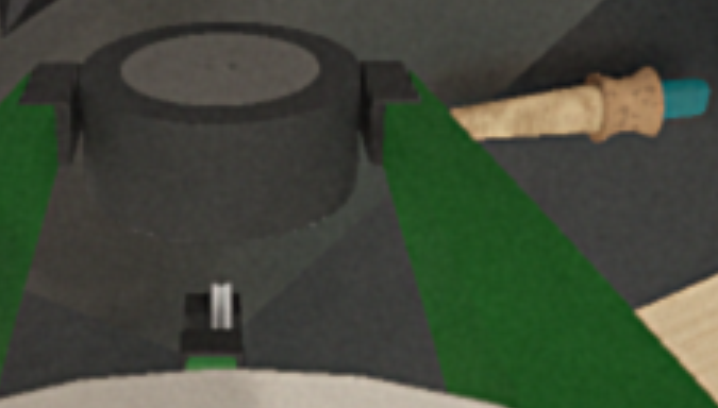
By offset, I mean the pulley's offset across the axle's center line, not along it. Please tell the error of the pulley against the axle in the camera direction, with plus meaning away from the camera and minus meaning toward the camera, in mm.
-2.8 mm
